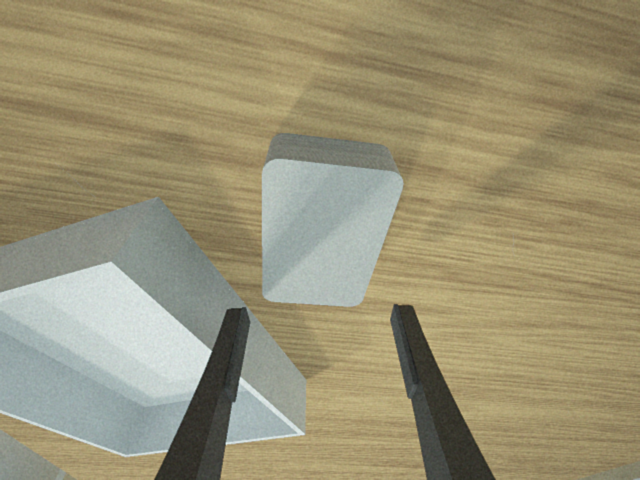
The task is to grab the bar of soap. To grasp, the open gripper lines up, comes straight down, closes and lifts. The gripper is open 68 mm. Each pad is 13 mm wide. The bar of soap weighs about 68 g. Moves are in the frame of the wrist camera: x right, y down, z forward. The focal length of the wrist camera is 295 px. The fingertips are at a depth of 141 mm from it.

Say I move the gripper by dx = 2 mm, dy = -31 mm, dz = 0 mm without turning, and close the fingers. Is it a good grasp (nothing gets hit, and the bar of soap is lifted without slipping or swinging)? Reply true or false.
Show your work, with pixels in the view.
Open fingertips: [252, 249] and [394, 246]
Their height above the table: 10 mm
Way in: clear.
The fingers overlap it by 12 mm from their tips.
Width at the pads: 50 mm
Once gripped, the pads press on it about 5° from head-on.
Weight: about 68 g
Center of mass: [321, 231], 11 mm horizontally from the middle of where it's gripped
The pads can hold that.
Answer: true
